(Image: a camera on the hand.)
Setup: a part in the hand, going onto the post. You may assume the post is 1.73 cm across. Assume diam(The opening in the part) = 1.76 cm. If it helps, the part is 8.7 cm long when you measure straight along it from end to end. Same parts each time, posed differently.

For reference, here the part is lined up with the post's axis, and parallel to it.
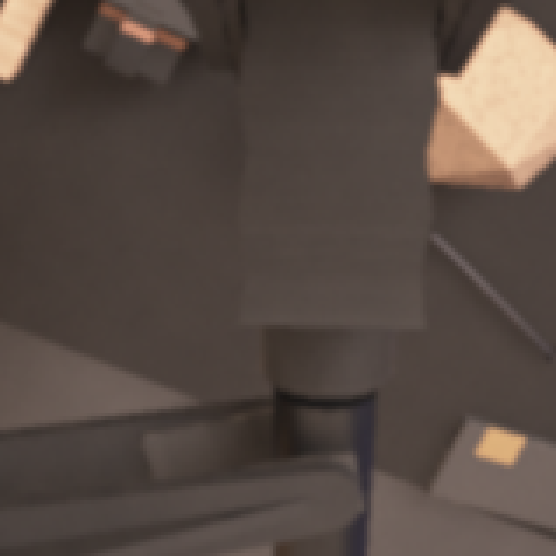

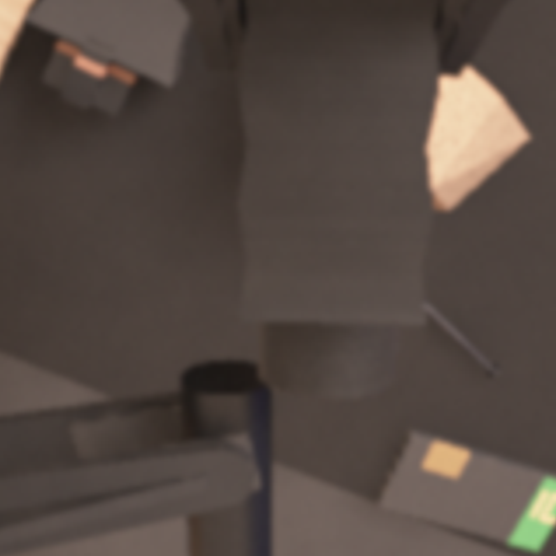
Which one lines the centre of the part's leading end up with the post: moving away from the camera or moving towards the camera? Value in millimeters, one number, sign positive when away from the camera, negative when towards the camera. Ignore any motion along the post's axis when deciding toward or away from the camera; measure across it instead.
+18.8
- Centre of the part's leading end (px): [326, 372]
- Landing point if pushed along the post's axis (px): [325, 421]
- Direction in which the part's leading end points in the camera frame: [-0.02, 0.90, 0.44]
